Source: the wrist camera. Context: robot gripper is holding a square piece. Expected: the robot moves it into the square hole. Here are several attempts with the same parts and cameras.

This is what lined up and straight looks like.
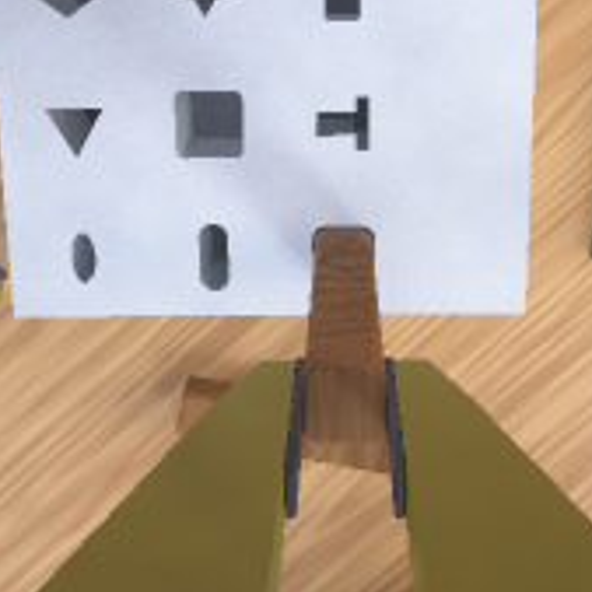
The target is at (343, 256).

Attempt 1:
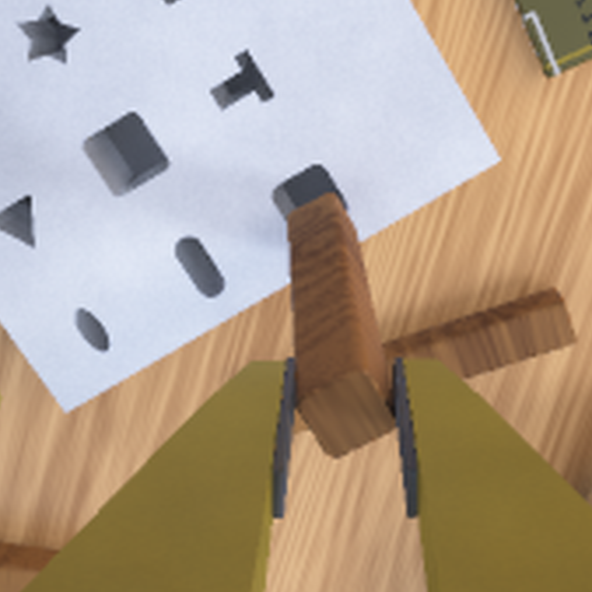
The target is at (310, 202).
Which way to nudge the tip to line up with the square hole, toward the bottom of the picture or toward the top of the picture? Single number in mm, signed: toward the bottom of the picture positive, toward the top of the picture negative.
-4.0

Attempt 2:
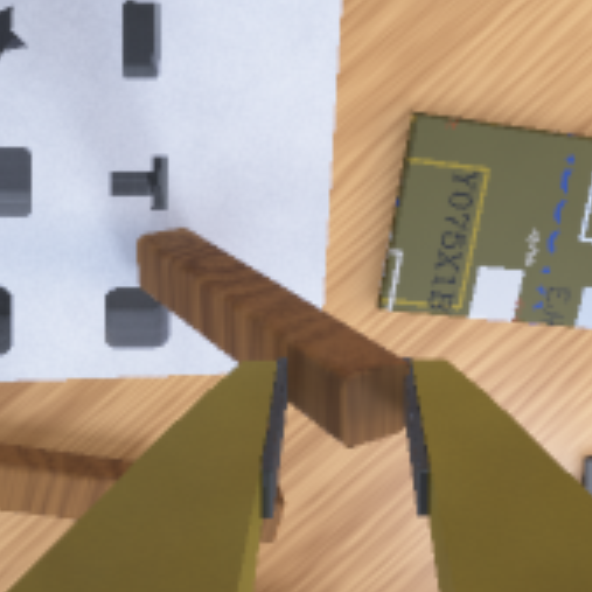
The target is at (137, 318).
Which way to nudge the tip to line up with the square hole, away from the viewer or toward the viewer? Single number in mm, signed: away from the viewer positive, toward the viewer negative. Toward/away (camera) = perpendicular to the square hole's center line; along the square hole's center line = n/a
11.3

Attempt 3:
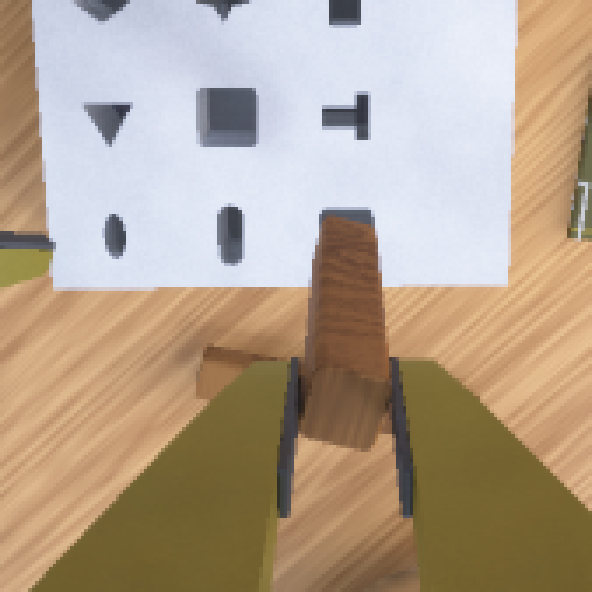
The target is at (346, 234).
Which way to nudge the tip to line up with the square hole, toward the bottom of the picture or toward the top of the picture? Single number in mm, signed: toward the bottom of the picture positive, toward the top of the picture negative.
4.7

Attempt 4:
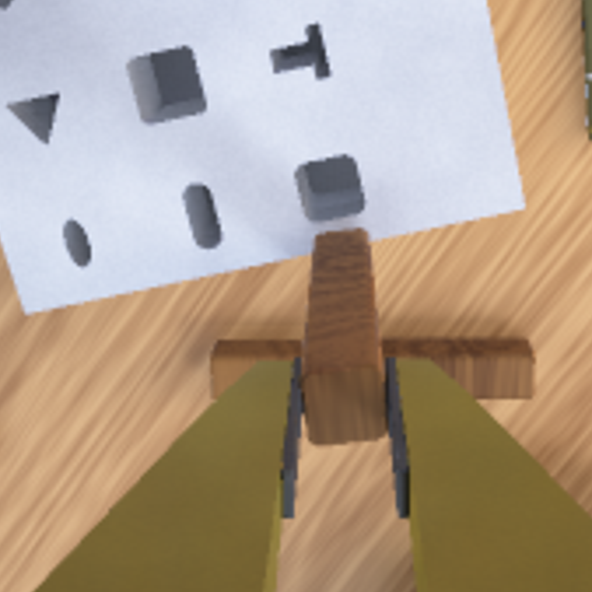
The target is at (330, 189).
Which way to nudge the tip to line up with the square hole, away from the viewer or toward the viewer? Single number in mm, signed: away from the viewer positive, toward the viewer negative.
-13.1
